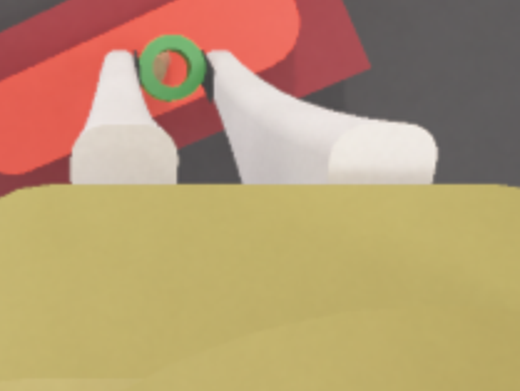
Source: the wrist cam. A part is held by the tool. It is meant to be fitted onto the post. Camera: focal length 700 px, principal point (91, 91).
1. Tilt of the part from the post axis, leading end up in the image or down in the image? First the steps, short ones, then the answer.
Leading end at (168, 69)
10 mm back along its center line: (173, 66)
If it were straight, that would be at (166, 74)
The difference has a component of 8.5 px up in the image
At about 4.7 px/mm, that's 8.5 / 4.7 = 1.8 mm
Its tail end leans asin(1.8 / 10) = 10° that way, so its leading end points down in the image
So: down
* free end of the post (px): (148, 70)
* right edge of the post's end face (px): (165, 70)
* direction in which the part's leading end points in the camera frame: [0.01, 0.05, 1.00]
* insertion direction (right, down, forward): [0.15, -0.13, 0.98]
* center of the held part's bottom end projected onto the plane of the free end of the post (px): (169, 68)
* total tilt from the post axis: 13 deg
